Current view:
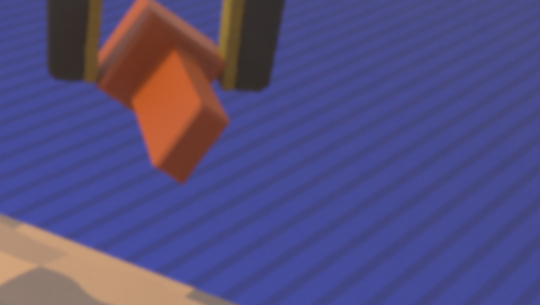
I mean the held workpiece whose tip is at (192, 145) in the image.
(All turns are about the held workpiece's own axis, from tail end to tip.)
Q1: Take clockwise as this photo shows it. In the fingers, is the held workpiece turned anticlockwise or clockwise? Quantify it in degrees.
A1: Clockwise, 31°
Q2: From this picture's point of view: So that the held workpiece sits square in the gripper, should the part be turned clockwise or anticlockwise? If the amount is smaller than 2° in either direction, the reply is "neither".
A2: Anticlockwise
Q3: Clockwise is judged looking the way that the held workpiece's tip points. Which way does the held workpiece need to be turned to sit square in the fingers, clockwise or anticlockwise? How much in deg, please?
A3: Clockwise, 31°
